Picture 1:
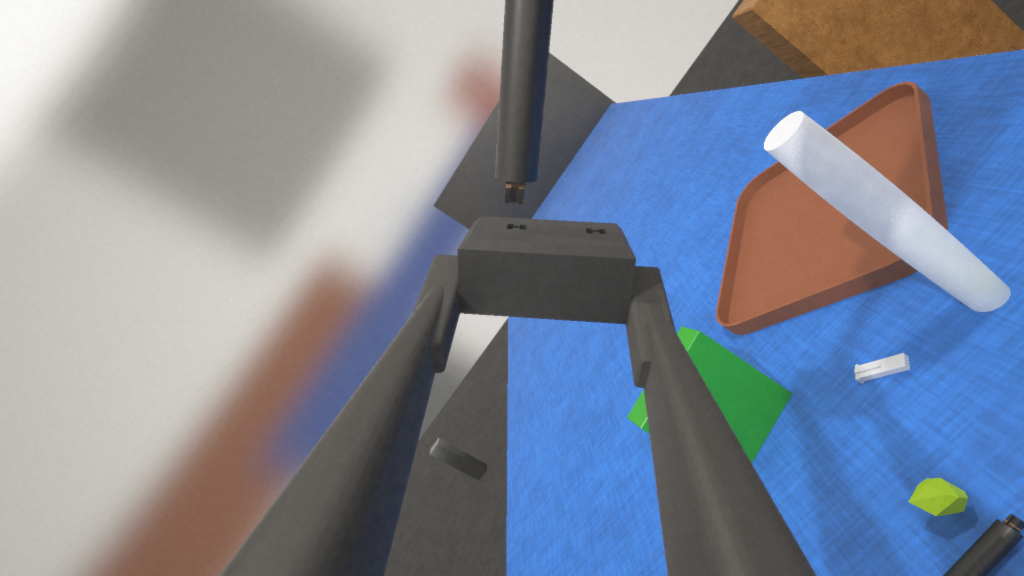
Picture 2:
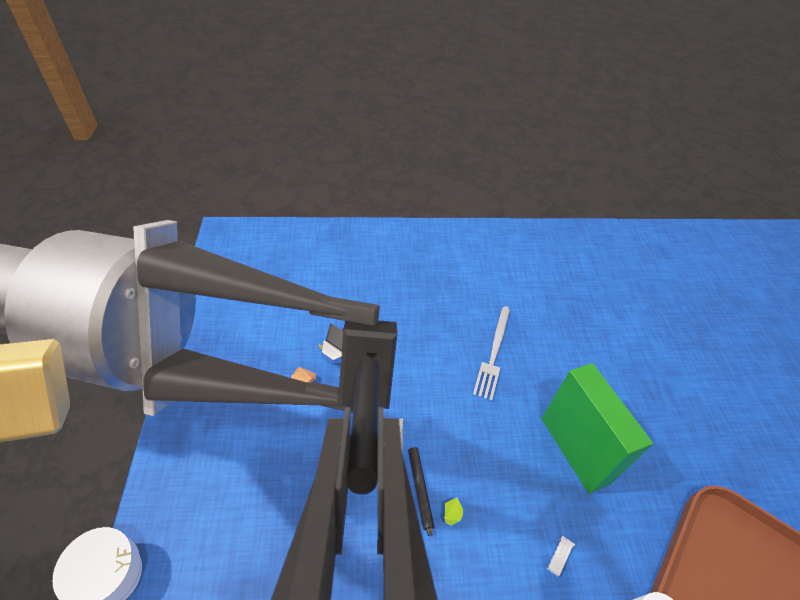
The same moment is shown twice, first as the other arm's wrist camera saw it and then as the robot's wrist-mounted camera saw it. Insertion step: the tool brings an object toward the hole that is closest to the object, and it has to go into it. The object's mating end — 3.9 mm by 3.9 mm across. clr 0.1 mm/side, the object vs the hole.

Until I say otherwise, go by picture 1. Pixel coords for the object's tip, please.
(514, 201)
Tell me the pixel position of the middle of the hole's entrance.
(516, 226)
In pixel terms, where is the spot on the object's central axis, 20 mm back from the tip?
(521, 102)
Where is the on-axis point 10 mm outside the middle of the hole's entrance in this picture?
(518, 180)
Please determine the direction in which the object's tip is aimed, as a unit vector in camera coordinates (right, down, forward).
[-0.07, 0.92, 0.37]
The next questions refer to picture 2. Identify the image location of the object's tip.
(369, 361)
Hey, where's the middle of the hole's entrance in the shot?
(371, 357)
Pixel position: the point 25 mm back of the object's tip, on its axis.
(367, 394)
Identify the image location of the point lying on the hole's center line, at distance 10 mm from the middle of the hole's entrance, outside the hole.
(370, 368)
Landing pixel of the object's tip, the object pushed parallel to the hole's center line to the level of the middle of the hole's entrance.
(369, 356)
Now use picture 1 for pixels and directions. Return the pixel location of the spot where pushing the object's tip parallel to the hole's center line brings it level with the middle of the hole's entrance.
(513, 227)
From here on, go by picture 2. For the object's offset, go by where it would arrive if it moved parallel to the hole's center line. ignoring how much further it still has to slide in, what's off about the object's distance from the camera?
it's too close
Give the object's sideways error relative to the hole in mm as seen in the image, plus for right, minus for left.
-0.9 mm
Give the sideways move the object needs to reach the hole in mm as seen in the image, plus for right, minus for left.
+0.9 mm
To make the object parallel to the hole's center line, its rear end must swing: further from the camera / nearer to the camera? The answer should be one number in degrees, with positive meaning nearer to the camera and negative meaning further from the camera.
2
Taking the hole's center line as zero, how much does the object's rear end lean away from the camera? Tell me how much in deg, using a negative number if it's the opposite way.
2
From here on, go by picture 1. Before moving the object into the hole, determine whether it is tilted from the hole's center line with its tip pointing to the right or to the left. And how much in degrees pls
2° left
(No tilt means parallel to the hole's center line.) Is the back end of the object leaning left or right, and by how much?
Right, 2°
